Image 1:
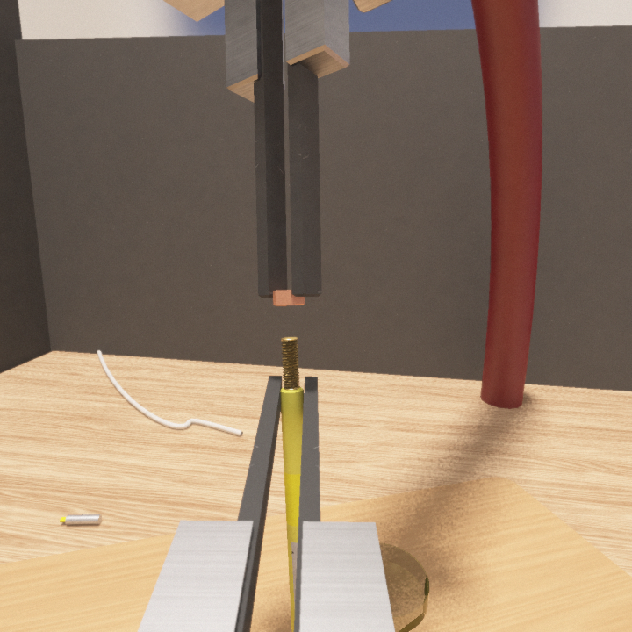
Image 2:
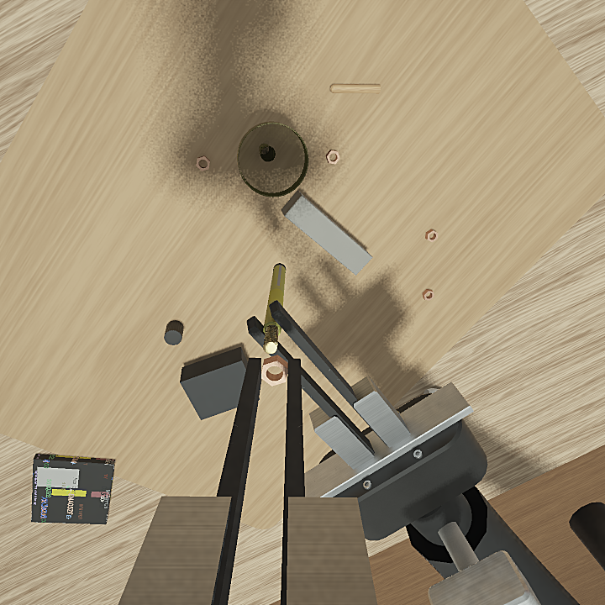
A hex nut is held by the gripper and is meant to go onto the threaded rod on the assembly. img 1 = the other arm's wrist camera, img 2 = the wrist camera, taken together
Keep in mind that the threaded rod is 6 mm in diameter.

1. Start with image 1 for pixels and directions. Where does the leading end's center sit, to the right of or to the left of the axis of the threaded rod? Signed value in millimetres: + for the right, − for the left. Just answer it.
0.4
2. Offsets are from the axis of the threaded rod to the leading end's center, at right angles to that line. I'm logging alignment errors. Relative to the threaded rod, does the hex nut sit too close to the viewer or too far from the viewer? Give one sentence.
It sits too close to the viewer.
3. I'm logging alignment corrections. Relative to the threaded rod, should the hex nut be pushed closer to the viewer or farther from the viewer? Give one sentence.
It should be pushed farther from the viewer.
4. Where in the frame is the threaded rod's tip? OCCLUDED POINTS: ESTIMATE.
[289, 338]
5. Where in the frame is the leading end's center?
[288, 305]
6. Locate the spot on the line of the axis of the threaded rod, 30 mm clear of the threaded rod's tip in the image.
[285, 250]
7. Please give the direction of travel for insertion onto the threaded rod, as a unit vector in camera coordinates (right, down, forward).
[0.04, 1.00, 0.06]
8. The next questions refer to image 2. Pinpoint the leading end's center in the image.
[275, 367]
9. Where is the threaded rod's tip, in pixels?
[270, 347]
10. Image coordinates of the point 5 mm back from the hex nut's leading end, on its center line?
[274, 373]
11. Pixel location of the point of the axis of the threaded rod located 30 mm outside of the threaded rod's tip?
[265, 386]
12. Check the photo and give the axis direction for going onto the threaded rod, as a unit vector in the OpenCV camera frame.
[-0.02, -0.35, 0.94]
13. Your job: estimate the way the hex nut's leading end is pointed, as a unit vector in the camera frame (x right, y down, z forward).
[-0.02, -0.35, 0.94]
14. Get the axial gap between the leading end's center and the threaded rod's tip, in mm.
11.5
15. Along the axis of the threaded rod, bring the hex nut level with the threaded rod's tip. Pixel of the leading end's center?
[276, 353]
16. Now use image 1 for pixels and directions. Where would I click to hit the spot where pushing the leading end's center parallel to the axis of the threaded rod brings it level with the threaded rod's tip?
[290, 339]
